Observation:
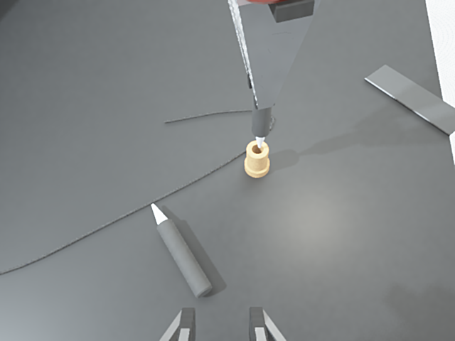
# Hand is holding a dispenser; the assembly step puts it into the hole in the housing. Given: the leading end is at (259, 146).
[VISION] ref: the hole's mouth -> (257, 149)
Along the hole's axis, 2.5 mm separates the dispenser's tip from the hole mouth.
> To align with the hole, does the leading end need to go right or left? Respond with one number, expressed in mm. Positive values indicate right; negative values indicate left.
-1.7
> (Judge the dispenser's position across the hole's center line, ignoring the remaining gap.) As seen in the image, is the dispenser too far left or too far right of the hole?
Too far right
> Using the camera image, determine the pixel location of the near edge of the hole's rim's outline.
(257, 154)
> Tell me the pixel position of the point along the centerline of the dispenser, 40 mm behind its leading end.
(261, 115)
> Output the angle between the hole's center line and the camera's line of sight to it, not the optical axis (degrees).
35°
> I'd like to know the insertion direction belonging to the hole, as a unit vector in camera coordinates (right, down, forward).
[0.06, 0.51, 0.86]
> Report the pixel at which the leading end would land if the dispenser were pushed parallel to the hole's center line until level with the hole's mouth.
(259, 148)
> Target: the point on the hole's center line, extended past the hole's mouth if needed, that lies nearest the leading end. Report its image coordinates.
(257, 147)
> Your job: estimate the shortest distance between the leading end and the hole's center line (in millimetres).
1.8 mm
